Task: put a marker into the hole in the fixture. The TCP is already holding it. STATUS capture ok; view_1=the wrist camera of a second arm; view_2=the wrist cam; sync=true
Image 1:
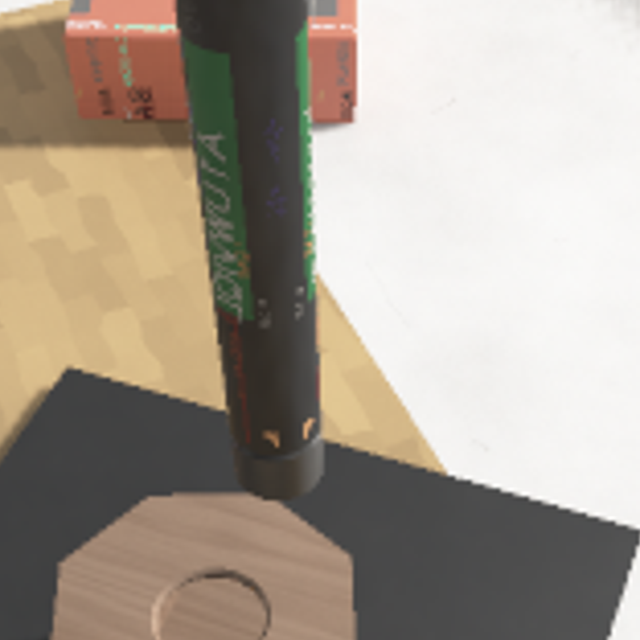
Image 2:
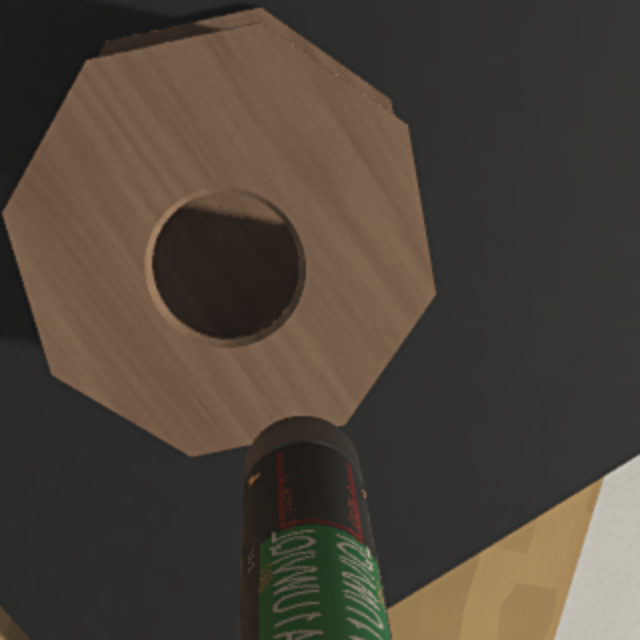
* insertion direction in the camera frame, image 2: [-0.05, -0.45, 0.89]
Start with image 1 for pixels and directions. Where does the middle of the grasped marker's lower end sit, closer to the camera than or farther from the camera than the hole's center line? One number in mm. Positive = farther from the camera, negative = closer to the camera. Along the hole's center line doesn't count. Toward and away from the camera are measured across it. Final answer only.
-6.6
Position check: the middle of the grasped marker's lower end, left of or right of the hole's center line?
right
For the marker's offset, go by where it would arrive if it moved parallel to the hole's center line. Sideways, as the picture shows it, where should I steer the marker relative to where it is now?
Further left
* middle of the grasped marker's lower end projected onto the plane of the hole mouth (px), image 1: (289, 637)
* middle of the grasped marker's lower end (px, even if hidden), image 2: (301, 467)
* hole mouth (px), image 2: (225, 269)
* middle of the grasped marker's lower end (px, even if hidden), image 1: (279, 472)
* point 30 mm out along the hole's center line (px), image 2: (220, 330)
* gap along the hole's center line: 43.1 mm
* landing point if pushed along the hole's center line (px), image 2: (292, 355)
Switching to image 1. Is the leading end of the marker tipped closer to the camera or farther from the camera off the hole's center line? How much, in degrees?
closer, 1°
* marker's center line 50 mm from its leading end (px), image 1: (252, 150)
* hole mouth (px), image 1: (211, 616)
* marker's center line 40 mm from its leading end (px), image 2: (314, 625)
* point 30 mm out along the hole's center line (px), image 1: (193, 506)
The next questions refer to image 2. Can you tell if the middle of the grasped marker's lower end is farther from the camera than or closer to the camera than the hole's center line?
farther
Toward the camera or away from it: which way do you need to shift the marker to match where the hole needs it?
Toward
